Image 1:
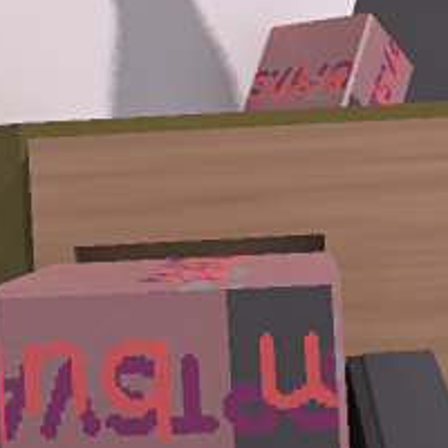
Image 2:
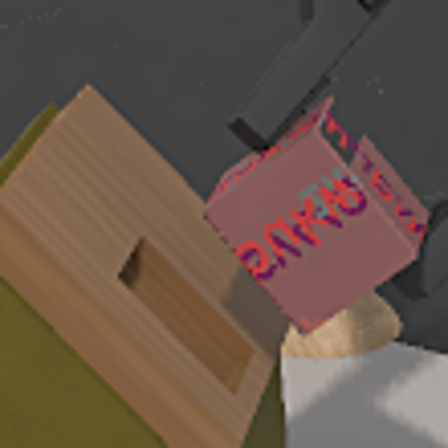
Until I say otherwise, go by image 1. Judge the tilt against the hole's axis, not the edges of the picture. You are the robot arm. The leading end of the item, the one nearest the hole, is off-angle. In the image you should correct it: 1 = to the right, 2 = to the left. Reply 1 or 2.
2
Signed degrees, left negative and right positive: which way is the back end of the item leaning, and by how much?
-6°
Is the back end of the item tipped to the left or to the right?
left
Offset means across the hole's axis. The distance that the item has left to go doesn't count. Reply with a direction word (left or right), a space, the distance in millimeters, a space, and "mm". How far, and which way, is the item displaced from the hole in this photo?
left 1.0 mm
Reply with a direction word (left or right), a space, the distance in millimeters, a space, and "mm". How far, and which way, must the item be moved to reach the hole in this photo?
right 1.0 mm
